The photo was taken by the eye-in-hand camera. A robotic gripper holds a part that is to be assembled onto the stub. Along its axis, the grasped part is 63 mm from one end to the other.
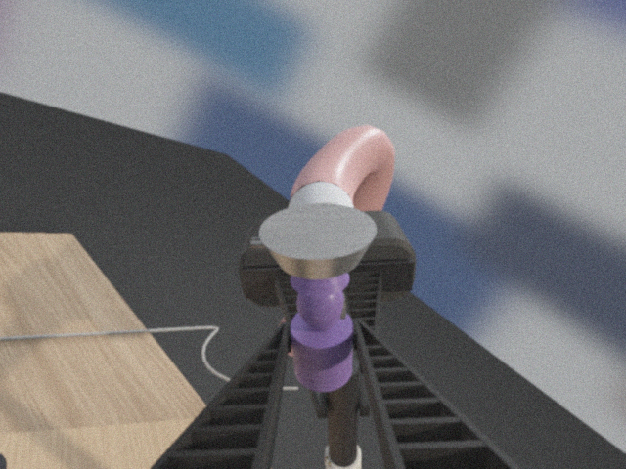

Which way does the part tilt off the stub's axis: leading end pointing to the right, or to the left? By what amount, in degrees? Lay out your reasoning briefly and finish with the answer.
Leading end at [323, 368]
50 mm back along its center line: [319, 262]
If it were straight, that would be at [319, 260]
The difference has a component of 0.0 px to the left
At about 3.0 px/mm, that's 0.0 / 3.0 = 0.0 mm
Its back end leans asin(0.0 / 50) = 0° that way
Answer: 0 deg
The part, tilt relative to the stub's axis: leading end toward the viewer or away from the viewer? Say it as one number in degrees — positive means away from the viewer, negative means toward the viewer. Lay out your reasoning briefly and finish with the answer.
Leading end at [323, 368]
50 mm back along its center line: [319, 262]
If it were straight, that would be at [319, 260]
The difference has a component of 1.8 px toward the viewer
At about 1.59 px/mm, that's 1.8 / 1.59 = 1.1 mm
Its back end leans asin(1.1 / 50) = 1° that way, so its leading end points away from the viewer
Answer: 1
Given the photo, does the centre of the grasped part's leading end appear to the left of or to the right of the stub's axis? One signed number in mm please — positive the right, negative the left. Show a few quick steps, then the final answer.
Leading end at [323, 368], stub at [342, 364]
Gap along the axis ≈ 3.7 mm
Pushed straight on, it lands at [323, 374]
Its miss has a component of 19.0 px to the left
Scale that way ≈ 2.47 px/mm
Offset = 19.0 / 2.47 = 7.7 mm
Answer: -7.7
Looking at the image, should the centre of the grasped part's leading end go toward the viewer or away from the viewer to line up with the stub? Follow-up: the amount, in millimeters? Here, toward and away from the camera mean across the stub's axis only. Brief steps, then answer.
Leading end at [323, 368], stub at [342, 364]
Gap along the axis ≈ 3.7 mm
Pushed straight on, it lands at [323, 374]
Its miss has a component of 9.9 px toward the viewer
Scale that way ≈ 1.92 px/mm
Offset = 9.9 / 1.92 = 5.2 mm
Answer: 5.2 mm away
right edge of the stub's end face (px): [359, 364]
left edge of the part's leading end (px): [294, 368]
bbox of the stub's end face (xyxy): [325, 352, 359, 377]
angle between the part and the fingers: 69 deg
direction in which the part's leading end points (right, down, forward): [0.04, 0.87, 0.49]
